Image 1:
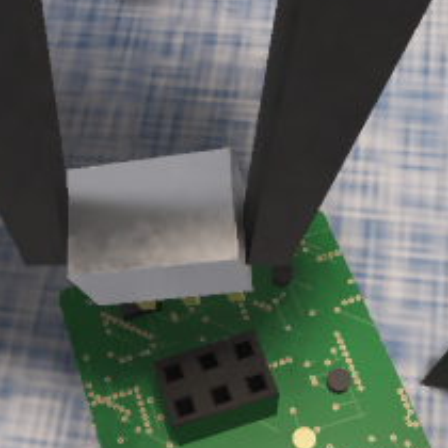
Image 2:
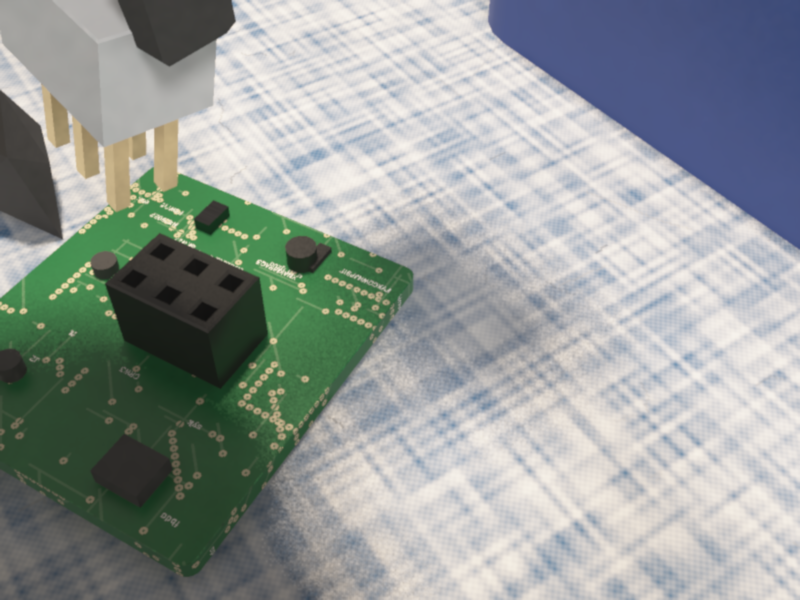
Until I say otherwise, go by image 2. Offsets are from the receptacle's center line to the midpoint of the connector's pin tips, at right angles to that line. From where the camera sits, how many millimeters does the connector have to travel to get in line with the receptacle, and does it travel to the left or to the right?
6.1 mm, to the right

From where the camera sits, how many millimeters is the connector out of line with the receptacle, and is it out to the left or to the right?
6.1 mm, to the left

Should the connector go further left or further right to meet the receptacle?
right

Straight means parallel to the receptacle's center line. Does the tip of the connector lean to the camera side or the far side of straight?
It leans to the far side, by 4.5°.

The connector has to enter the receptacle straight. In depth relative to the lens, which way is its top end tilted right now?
Toward the lens

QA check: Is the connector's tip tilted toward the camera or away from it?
The tip is tilted 4.5° away from the camera.

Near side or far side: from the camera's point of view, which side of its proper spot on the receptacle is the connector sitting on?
Near side

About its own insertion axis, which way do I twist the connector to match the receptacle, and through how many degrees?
Counterclockwise, through 16.6 degrees.

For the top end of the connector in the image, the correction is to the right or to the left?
left
